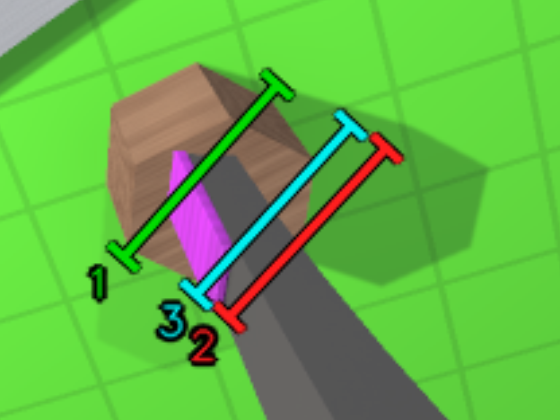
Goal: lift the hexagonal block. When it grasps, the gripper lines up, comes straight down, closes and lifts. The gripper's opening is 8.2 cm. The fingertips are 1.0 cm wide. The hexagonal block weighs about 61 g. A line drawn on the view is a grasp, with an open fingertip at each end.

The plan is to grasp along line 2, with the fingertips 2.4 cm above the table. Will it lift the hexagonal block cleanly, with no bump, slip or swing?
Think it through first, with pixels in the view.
Open fingertips: [229, 317] and [386, 148]
Way in: clear.
Between the pads: nothing. They close 0.4 cm to the side of it.
Answer: No.
